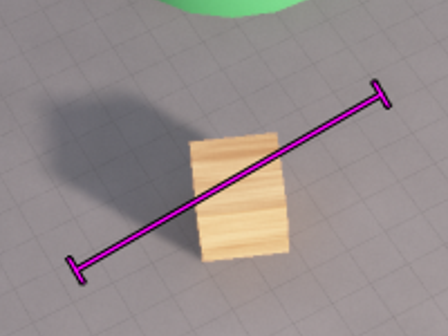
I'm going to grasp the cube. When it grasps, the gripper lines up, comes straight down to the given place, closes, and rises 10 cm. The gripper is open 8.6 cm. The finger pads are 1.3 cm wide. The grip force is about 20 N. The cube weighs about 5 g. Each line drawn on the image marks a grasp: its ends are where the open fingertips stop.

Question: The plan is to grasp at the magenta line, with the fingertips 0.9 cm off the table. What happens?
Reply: It's held firmly, and lifts cleanly.
